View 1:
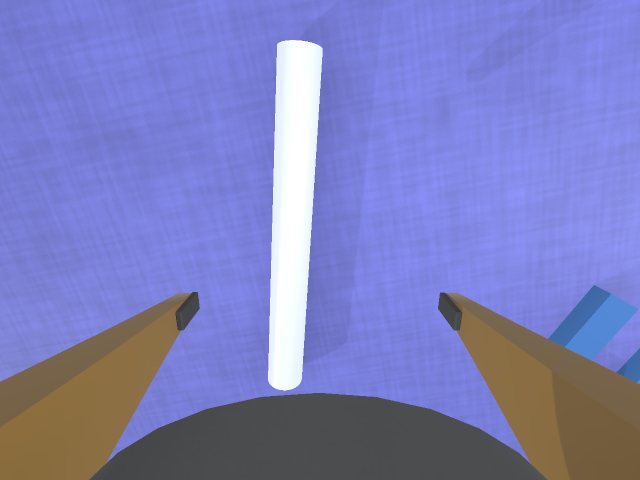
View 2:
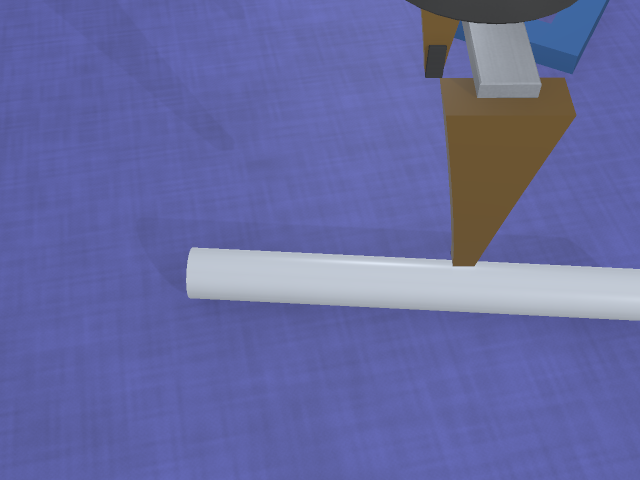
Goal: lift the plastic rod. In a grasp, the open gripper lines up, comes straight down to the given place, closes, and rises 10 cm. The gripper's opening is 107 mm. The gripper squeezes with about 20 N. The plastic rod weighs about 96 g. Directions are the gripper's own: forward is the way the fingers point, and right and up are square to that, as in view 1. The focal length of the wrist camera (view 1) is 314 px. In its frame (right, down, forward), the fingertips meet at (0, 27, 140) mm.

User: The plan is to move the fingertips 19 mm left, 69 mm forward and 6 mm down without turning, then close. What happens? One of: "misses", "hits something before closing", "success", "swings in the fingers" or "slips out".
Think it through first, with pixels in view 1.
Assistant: Open fingertips: (210, 259) and (371, 259)
Their height above the table: 12 mm
Way in: clear.
The fingers overlap it by 13 mm from their tips.
Width at the pads: 25 mm
Once gripped, the pads press on it head-on.
Weight: about 96 g
Center of mass: (291, 237), 15 mm horizontally from the middle of where it's gripped
The pads can hold that.
Answer: success

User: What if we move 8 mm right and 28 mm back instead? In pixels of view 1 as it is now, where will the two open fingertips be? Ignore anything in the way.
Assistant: (193, 336) and (488, 336)

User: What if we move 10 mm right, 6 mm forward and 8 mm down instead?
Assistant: (227, 309) and (453, 310)

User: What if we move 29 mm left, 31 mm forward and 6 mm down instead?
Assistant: (167, 282) and (363, 283)

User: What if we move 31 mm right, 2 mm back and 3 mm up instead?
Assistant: (267, 295) and (511, 296)

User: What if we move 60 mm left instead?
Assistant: (65, 299) and (304, 300)

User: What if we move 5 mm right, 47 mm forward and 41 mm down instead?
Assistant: (241, 325) and (412, 325)

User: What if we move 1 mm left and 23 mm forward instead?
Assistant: (212, 278) and (419, 278)
